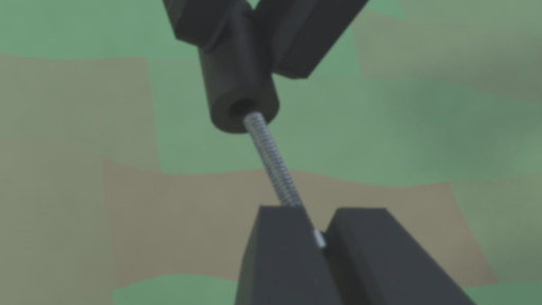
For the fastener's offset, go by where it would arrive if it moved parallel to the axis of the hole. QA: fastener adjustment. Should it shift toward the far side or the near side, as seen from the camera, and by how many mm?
Near side, 2 mm
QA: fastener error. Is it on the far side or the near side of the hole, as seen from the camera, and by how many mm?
Far side, 2 mm
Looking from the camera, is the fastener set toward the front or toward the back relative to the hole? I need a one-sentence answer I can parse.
It is set toward the back.
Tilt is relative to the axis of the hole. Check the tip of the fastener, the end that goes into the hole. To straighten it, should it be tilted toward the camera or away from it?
Away from it
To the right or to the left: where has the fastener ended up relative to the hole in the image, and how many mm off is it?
To the right, 1 mm
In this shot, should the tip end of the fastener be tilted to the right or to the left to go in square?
It should be tilted to the right.
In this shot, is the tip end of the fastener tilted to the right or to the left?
It's tilted to the left.
